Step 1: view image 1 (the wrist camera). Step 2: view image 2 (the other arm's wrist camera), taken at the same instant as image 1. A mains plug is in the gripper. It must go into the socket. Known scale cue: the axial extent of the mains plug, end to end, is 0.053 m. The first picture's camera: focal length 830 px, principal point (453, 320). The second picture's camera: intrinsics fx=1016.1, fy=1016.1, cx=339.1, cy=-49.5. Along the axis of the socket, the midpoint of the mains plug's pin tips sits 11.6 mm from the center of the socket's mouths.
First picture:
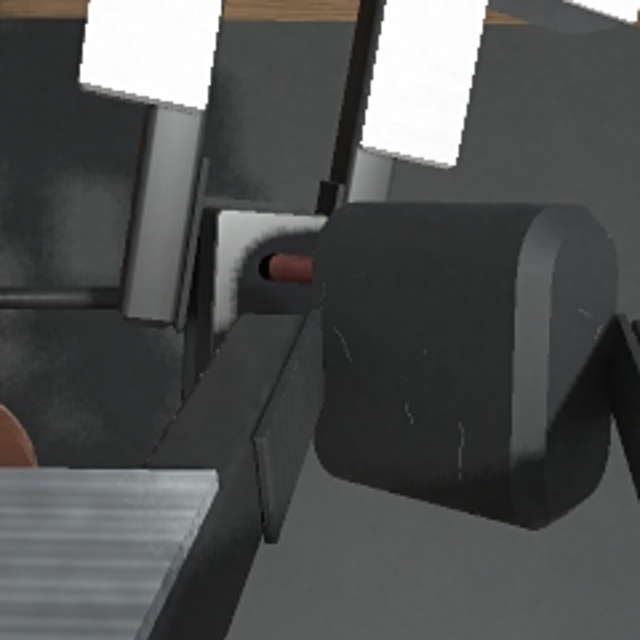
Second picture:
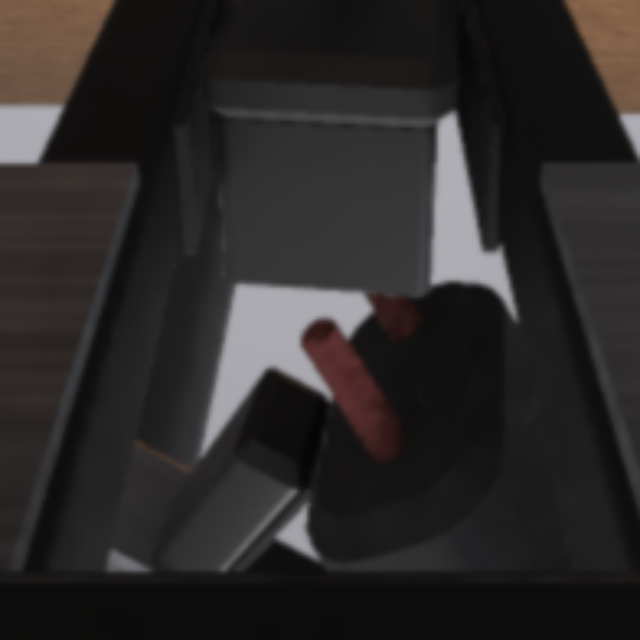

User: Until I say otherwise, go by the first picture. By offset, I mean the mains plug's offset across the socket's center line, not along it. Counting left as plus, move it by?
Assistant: -1.3 mm

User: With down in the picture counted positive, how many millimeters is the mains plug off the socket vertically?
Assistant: -1.3 mm

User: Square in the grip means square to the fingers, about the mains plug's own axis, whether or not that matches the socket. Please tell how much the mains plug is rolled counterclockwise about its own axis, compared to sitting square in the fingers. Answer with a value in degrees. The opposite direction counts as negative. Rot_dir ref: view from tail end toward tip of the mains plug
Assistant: -1

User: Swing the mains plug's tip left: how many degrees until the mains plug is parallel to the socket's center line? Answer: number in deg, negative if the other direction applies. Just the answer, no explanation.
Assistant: -30

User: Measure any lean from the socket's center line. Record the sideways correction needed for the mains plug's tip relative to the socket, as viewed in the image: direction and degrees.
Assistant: Right, 30°
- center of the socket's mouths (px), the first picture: (270, 324)
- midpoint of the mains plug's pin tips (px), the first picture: (277, 327)
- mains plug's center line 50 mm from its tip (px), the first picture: (559, 365)
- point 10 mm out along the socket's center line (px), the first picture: (284, 333)
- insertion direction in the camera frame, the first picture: [-0.42, -0.15, 0.90]
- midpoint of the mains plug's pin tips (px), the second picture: (330, 273)
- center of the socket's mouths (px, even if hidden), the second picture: (344, 179)
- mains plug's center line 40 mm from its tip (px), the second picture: (493, 534)
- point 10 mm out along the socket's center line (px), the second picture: (344, 256)
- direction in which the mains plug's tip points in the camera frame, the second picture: [-0.49, -0.85, -0.20]
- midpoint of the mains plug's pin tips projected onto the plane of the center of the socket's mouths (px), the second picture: (330, 184)
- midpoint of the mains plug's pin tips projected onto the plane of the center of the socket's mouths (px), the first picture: (262, 317)
